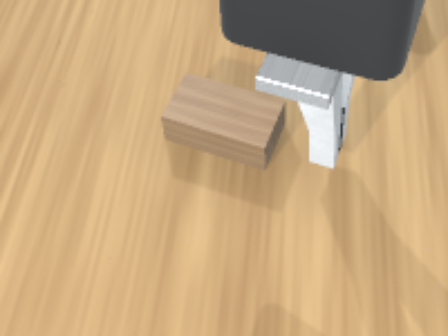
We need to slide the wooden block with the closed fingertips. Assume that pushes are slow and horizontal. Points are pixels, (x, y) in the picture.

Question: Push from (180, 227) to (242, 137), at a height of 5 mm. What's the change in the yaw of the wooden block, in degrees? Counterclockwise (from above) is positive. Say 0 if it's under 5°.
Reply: 27
